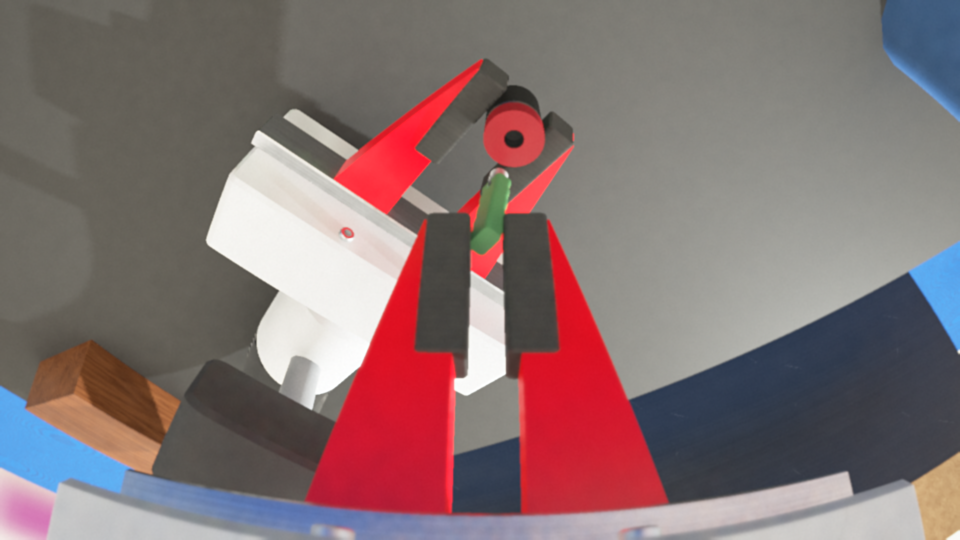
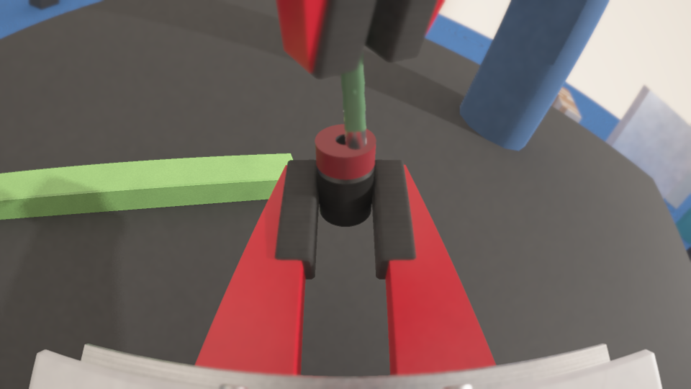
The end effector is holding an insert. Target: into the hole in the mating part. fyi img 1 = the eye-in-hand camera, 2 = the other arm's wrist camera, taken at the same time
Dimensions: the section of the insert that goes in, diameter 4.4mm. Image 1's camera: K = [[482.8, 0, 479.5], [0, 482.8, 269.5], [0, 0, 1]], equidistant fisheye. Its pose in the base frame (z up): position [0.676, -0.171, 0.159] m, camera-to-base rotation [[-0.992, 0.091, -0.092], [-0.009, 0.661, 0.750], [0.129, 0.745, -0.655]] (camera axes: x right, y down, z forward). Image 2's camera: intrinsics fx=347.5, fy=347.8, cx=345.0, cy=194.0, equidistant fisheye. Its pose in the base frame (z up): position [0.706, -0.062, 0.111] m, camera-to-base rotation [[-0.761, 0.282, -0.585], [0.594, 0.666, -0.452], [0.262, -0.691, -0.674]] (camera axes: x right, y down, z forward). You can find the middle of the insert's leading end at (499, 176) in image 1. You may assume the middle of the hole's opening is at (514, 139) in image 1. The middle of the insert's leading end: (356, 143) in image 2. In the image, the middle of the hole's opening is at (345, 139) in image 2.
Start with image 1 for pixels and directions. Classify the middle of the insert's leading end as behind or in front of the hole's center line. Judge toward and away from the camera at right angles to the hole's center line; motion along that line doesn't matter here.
behind
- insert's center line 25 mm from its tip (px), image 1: (486, 232)
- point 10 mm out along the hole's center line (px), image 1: (514, 156)
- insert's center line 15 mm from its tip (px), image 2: (352, 80)
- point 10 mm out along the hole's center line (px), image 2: (345, 102)
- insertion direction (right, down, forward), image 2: [0.00, 0.75, 0.67]
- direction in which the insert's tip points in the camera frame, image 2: [0.06, 0.71, 0.70]
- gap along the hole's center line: 4.2 mm
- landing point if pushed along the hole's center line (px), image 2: (355, 159)
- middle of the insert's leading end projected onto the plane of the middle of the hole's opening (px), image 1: (499, 168)
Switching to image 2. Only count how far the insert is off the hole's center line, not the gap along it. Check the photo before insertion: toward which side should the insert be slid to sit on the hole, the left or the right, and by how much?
The left, 2.4 mm
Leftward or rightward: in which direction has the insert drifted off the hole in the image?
Rightward
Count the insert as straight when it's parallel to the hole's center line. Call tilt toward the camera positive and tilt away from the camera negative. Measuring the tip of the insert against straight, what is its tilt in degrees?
-3°
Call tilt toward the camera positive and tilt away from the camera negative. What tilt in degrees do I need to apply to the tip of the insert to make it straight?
+3°
